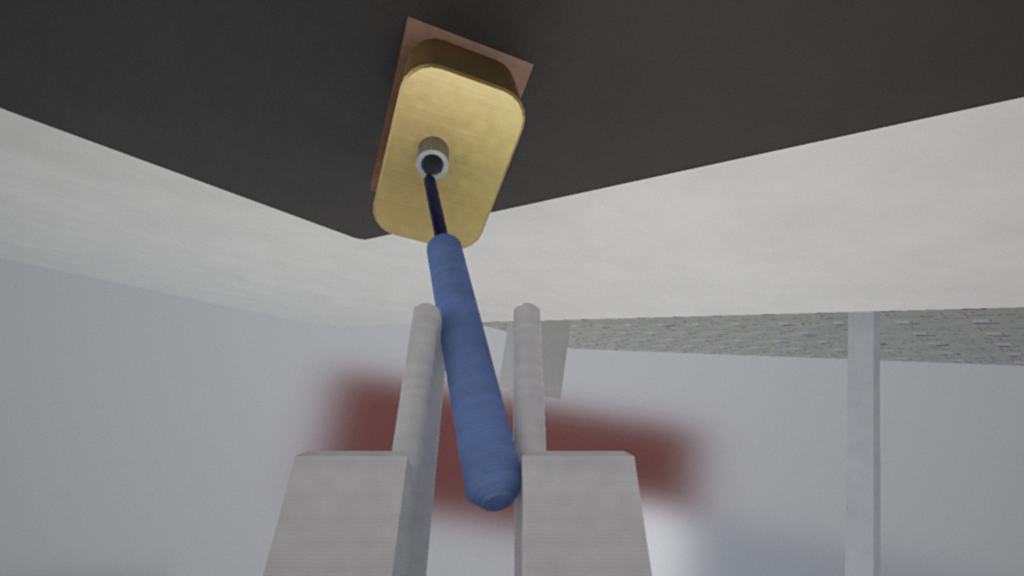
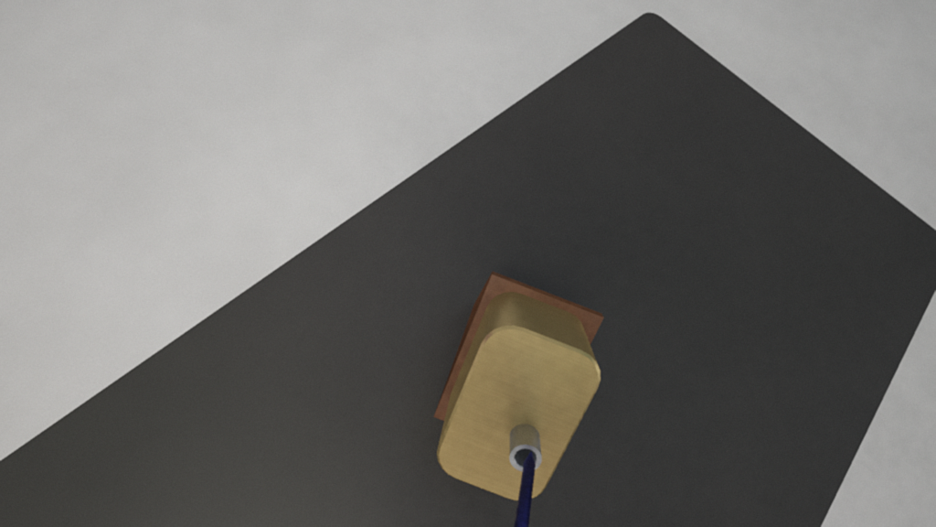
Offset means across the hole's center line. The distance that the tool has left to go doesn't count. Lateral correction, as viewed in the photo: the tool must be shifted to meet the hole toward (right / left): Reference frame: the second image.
Left
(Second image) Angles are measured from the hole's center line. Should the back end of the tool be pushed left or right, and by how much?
Right, 7°
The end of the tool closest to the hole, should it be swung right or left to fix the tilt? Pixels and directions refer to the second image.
It should be swung left.
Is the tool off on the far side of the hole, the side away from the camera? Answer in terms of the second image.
No
